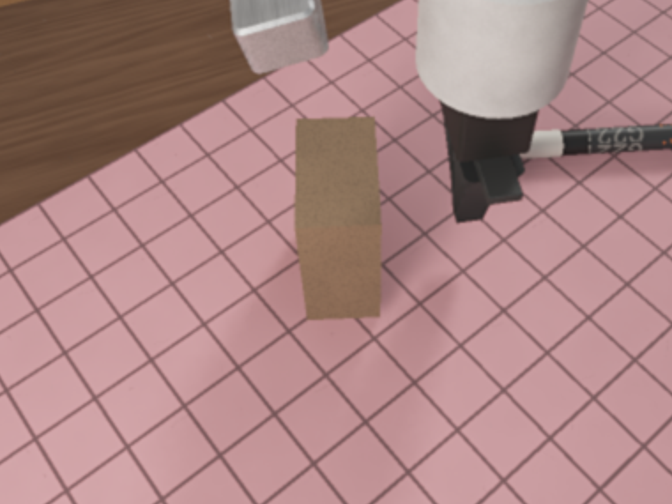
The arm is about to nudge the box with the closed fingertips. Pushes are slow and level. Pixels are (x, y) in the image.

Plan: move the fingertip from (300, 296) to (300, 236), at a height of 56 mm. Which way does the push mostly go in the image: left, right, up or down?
up

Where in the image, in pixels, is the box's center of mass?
(339, 221)

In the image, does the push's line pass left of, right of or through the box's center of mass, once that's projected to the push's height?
Left of it

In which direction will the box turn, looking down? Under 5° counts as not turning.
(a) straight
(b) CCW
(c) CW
c
